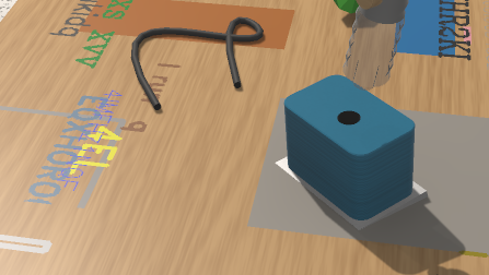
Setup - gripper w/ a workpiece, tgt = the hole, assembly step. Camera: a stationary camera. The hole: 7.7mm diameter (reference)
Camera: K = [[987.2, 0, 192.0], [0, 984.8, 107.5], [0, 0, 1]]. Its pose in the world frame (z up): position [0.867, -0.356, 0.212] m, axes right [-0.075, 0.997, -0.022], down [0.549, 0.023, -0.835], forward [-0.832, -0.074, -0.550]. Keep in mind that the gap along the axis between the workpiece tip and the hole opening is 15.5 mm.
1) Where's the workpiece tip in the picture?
[363, 83]

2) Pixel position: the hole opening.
[348, 117]

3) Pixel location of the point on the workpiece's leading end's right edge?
[373, 85]

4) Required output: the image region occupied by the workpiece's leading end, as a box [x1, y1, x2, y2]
[352, 77, 373, 90]

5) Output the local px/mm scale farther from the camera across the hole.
1.8

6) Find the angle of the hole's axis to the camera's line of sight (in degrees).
53°

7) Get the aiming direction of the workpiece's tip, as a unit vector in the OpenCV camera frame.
[-0.08, 0.74, 0.66]

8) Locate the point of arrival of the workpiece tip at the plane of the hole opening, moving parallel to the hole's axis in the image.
[363, 122]

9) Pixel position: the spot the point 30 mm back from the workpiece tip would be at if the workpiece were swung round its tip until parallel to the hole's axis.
[363, 2]

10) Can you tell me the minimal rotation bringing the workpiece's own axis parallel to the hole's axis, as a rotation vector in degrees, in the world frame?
[11, -5, -1]

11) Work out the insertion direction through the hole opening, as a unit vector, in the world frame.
[-0.06, 0.08, -1.00]

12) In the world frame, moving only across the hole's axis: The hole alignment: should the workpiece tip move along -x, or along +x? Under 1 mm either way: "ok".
-x

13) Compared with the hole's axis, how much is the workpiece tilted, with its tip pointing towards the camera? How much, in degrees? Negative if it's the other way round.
-4

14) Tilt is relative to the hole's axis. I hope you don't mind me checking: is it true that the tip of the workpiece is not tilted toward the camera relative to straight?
Yes

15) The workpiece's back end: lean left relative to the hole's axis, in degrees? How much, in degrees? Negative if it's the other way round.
-11

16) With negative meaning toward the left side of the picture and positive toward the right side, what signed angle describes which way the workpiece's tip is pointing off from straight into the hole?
-11°

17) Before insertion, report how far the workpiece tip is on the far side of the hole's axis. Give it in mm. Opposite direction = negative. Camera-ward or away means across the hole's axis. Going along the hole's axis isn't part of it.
-2.5

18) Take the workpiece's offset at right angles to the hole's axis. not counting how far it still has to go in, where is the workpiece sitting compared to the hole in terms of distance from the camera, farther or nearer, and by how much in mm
nearer, 2.5 mm
